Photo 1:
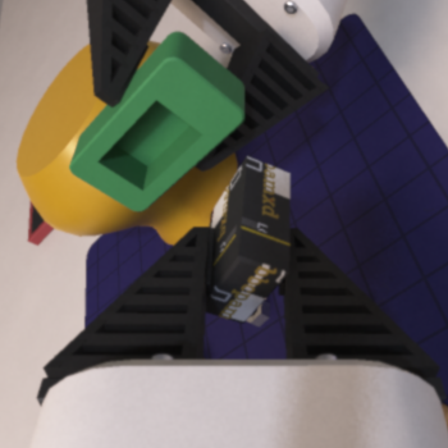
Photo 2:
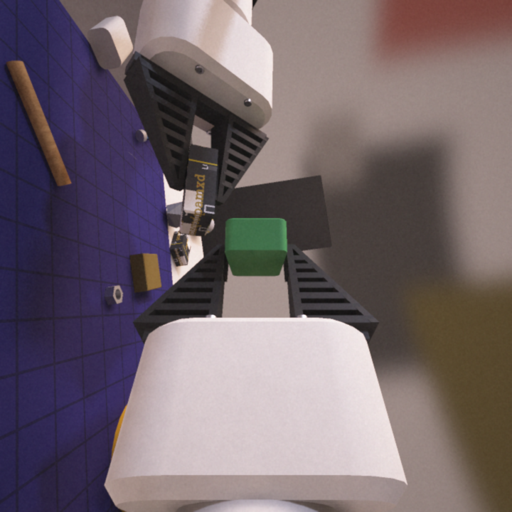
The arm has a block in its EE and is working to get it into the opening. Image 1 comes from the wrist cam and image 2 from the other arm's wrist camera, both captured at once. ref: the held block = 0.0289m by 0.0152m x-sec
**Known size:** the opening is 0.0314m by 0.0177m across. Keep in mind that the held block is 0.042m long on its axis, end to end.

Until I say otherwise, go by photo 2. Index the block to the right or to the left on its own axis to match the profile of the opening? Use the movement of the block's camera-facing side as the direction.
Left

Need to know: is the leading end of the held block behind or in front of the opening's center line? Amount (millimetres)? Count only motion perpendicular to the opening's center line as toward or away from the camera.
In front, 7.6 mm

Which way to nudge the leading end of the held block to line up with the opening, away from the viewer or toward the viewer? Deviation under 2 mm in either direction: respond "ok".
Away

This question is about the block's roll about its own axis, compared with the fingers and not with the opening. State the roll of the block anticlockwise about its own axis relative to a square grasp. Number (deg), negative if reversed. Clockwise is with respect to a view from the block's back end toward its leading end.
-25

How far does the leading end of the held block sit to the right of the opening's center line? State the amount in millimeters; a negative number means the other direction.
-33.9

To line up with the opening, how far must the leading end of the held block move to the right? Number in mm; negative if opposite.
33.9
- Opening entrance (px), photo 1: (149, 148)
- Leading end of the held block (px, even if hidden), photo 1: (249, 192)
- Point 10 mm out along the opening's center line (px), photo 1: (145, 168)
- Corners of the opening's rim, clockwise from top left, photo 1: (156, 99), (203, 134), (143, 190), (97, 161)
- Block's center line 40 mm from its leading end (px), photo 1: (241, 289)
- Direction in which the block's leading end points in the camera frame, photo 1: [0.03, -0.77, 0.64]
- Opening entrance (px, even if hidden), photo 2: (256, 238)
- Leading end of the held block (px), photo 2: (195, 225)
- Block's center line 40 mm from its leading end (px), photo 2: (200, 164)
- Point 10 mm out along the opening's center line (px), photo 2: (256, 222)
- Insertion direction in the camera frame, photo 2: [0.00, 0.96, -0.28]
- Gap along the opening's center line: 3.8 mm
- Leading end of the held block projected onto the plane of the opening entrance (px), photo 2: (195, 232)
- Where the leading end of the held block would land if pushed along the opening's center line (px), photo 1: (249, 184)

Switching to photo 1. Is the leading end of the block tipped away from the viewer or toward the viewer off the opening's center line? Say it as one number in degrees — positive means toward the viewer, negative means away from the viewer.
3

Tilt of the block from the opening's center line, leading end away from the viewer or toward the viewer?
Toward

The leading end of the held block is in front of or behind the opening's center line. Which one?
Behind

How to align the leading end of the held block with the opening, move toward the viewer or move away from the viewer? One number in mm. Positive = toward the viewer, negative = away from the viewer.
10.4
